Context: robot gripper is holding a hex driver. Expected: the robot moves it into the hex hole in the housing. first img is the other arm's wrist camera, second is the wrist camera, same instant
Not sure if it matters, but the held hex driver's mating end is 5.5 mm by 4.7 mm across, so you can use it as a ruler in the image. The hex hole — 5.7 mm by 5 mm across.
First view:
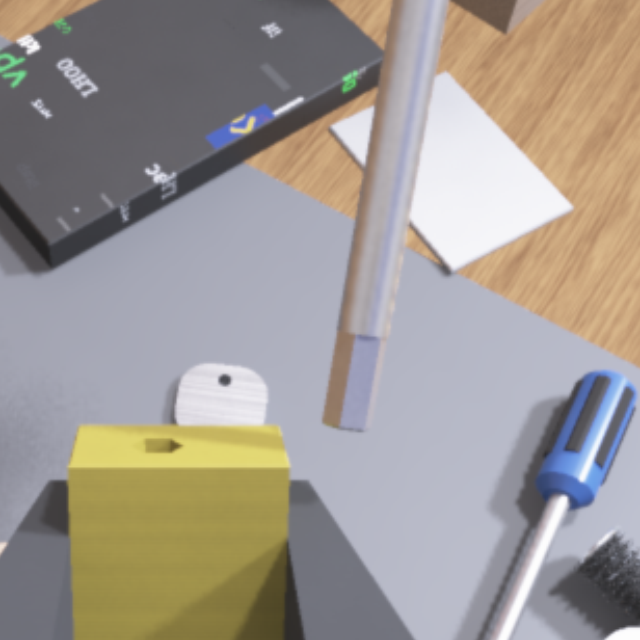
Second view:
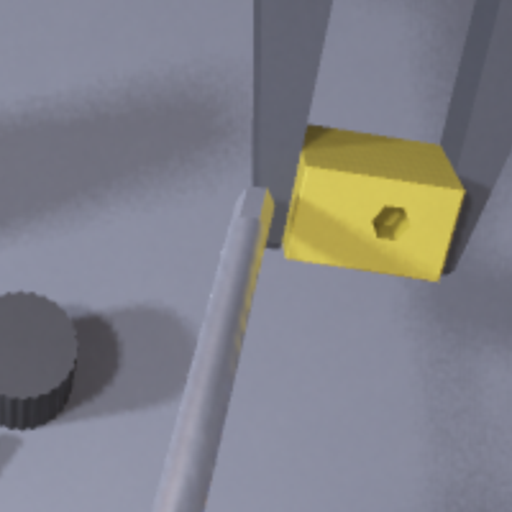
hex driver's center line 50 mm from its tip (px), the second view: [207, 395]
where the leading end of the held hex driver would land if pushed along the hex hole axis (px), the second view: [255, 196]
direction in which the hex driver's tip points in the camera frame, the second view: [0.19, -0.64, 0.75]

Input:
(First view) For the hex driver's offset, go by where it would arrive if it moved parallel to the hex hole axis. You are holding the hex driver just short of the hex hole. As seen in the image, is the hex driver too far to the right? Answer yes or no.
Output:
Yes

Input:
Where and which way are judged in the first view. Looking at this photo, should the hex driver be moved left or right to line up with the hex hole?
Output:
It should be moved left.
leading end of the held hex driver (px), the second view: [255, 201]

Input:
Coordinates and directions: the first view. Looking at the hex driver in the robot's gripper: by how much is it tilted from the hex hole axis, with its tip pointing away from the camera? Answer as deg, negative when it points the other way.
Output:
-9.4

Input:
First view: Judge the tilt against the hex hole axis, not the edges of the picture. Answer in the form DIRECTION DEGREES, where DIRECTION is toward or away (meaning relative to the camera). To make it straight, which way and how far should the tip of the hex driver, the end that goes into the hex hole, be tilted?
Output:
away 9.4
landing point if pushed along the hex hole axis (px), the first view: [344, 448]
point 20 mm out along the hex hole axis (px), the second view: [410, 275]
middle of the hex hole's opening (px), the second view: [391, 223]
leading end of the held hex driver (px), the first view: [346, 427]
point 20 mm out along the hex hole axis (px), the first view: [156, 258]

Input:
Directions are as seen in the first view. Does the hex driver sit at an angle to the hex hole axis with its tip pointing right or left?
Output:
left
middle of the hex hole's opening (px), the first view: [157, 445]
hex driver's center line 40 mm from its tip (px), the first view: [415, 28]

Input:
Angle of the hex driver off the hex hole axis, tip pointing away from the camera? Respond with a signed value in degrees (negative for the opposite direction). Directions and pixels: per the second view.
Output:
-4.3

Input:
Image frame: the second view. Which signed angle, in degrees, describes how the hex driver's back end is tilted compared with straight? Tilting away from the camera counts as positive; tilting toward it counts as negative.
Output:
+4.3°
